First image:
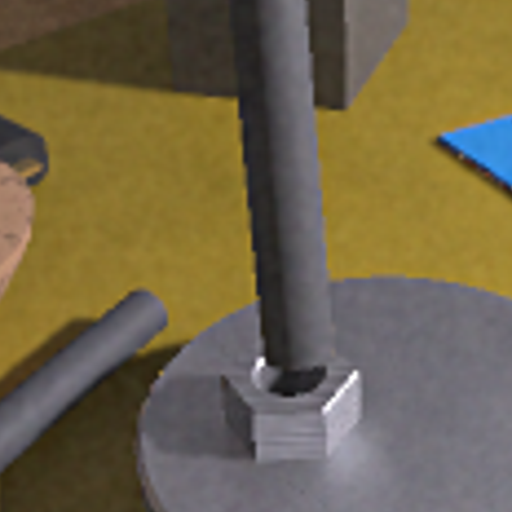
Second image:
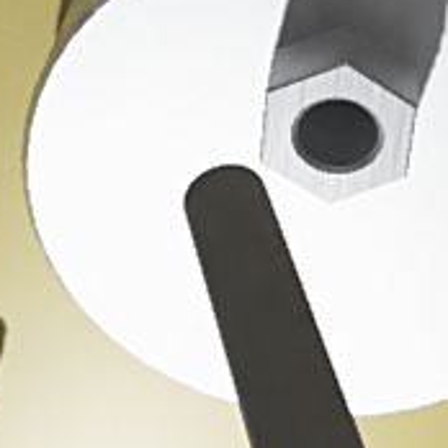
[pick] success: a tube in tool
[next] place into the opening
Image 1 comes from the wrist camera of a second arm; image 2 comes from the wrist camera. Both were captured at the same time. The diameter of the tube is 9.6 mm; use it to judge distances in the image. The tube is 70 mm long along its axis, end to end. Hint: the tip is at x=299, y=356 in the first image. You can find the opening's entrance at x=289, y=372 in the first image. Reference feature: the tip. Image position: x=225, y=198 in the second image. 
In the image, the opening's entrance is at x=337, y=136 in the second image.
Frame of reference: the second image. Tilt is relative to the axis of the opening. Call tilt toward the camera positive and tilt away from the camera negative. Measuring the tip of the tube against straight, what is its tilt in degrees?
-3.8°
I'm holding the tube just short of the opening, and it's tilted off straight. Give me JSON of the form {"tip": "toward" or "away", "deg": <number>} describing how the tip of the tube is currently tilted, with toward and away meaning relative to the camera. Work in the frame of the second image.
{"tip": "away", "deg": 3.8}
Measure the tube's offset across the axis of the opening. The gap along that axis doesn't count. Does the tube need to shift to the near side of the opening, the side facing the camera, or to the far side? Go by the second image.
near
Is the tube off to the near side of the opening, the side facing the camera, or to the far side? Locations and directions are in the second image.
far
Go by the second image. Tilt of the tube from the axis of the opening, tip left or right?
left
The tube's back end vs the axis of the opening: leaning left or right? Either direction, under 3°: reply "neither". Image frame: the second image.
right
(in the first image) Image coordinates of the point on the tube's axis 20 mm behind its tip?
x=285, y=212
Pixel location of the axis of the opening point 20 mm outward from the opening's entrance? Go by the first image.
x=283, y=259
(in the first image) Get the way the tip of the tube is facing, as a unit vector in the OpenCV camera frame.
[0.07, 0.91, 0.40]
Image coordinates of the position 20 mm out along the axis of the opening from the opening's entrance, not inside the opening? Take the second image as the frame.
x=327, y=237
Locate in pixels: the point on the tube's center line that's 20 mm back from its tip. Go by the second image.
x=260, y=305
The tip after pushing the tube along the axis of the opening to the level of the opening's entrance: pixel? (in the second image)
x=237, y=140
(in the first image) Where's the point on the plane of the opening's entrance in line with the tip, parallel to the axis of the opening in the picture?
x=302, y=423
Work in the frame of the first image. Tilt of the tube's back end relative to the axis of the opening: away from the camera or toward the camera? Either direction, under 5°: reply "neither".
away
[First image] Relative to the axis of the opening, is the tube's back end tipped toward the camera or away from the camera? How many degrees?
away, 16.6°
